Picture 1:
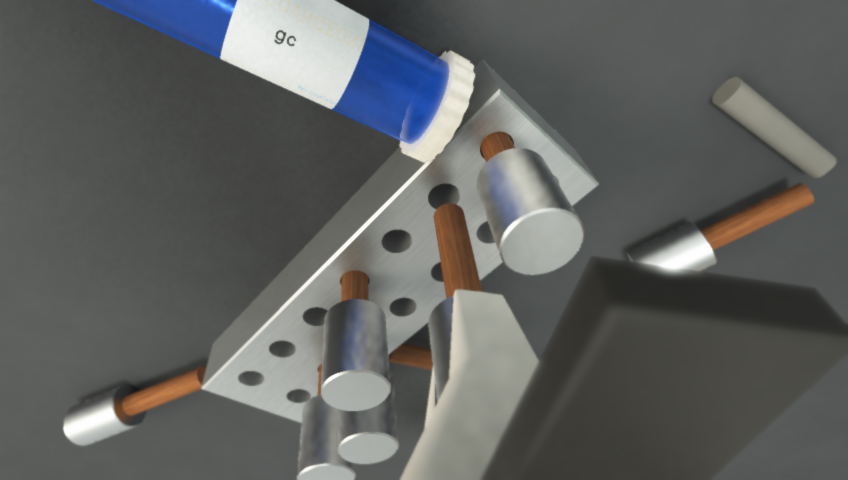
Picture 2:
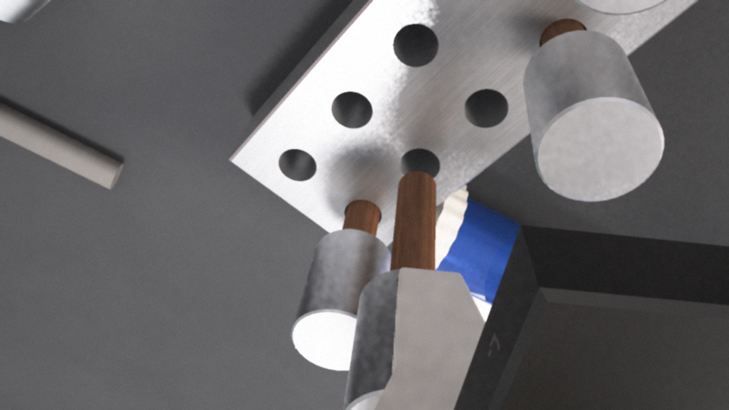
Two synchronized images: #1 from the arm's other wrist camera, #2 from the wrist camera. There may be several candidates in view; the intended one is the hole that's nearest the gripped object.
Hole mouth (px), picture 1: [444, 197]
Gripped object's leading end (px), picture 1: [448, 215]
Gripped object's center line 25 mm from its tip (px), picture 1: [459, 271]
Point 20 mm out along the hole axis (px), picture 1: [453, 235]
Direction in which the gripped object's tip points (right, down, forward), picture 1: [-0.08, -0.65, 0.76]
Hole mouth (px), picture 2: [419, 165]
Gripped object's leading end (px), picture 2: [417, 187]
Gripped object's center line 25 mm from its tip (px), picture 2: [413, 251]
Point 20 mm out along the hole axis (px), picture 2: [414, 212]
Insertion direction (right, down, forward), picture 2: [0.13, -0.60, 0.79]
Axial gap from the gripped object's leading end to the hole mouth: 10 mm
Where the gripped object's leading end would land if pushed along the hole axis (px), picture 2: [419, 165]
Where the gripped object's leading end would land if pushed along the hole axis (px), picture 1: [444, 197]

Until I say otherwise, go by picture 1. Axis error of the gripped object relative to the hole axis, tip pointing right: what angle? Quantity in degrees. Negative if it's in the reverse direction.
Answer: 2.1

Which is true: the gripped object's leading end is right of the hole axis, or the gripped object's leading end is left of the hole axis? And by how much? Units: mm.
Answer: 0 mm

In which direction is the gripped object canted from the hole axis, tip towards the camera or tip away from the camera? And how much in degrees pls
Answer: Towards, 0.8°

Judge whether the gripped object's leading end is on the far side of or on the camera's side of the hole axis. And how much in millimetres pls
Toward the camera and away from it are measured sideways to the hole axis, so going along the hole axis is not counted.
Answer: 0 mm
